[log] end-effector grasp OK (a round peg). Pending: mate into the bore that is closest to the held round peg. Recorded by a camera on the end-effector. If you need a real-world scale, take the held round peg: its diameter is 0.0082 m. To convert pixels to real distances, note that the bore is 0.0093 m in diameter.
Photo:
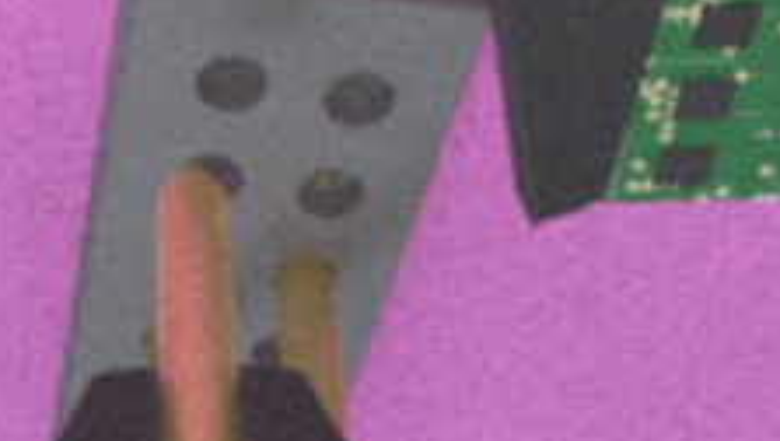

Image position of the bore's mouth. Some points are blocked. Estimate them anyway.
(231, 84)
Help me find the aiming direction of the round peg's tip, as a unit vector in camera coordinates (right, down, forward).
[-0.03, -0.71, 0.71]
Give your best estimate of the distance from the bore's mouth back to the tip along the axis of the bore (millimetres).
16.3
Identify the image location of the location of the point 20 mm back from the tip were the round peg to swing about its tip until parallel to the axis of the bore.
(191, 295)
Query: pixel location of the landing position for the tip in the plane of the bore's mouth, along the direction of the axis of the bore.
(189, 87)
